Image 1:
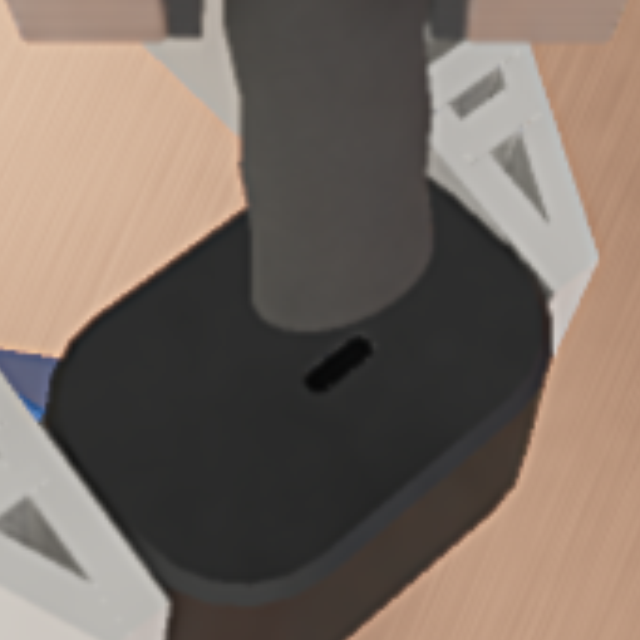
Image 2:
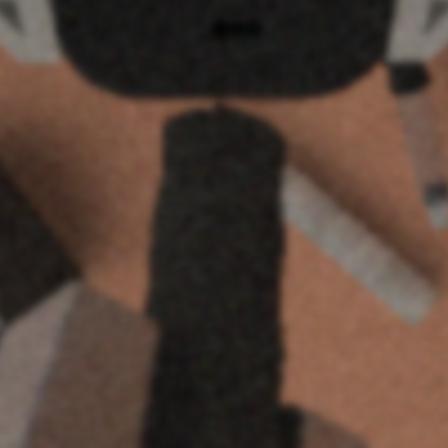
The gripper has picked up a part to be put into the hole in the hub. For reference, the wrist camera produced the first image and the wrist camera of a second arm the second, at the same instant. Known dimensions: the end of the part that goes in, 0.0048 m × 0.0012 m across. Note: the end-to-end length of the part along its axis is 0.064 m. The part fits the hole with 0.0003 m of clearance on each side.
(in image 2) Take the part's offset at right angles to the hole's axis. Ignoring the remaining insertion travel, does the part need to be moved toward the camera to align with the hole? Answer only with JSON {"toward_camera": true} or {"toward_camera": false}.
{"toward_camera": true}
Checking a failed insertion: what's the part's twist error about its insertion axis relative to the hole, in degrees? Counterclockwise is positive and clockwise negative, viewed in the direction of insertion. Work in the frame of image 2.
-11°
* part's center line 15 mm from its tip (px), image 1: [338, 171]
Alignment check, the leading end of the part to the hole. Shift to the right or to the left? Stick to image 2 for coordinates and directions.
right
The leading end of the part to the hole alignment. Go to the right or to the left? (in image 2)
right
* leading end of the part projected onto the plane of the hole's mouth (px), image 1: [337, 385]
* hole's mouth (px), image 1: [339, 363]
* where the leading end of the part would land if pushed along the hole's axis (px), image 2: [226, 39]
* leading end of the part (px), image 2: [226, 107]
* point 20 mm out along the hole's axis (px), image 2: [239, 173]
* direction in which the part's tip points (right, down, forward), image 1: [0.04, 0.69, 0.72]
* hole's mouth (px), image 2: [237, 30]
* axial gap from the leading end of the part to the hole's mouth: 10 mm
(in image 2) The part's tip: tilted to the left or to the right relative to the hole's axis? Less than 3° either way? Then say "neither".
neither
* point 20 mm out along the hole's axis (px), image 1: [357, 202]
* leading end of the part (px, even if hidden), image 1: [345, 309]
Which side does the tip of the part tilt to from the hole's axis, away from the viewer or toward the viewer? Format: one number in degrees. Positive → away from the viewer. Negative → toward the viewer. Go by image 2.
+5
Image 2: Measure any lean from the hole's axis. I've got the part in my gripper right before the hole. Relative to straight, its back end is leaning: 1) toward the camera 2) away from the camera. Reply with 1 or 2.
1
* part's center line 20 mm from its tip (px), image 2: [217, 251]
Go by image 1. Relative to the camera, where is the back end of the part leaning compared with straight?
Away from the camera
